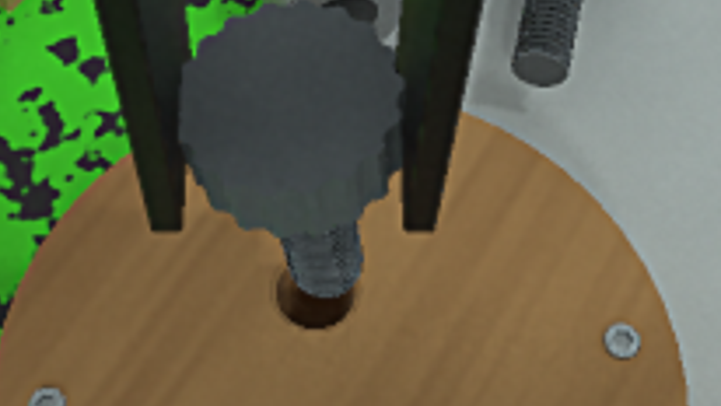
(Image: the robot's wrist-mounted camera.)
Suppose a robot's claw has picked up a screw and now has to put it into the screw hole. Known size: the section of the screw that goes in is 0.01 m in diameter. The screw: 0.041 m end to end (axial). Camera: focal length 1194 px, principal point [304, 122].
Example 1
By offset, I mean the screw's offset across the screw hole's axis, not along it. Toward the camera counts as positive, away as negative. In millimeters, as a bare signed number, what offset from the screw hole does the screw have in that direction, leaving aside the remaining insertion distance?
1.2

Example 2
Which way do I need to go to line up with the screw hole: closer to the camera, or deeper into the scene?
Deeper into the scene.

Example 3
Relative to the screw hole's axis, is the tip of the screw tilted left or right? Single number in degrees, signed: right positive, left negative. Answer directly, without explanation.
+7

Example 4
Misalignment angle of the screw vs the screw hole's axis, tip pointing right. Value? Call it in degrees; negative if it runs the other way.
+7

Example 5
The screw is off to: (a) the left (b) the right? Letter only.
b

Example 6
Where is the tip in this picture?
[326, 264]

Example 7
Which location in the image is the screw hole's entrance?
[315, 289]

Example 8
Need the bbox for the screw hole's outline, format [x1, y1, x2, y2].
[275, 253, 354, 326]

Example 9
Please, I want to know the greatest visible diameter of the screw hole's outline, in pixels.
79 px

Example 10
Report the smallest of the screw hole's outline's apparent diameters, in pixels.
73 px

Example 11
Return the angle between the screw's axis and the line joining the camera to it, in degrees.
26°

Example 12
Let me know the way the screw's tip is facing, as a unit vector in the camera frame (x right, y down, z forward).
[0.11, 0.53, 0.84]

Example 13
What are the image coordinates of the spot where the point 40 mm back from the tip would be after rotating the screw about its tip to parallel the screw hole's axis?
[332, 95]

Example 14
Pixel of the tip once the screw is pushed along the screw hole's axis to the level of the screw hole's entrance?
[325, 298]
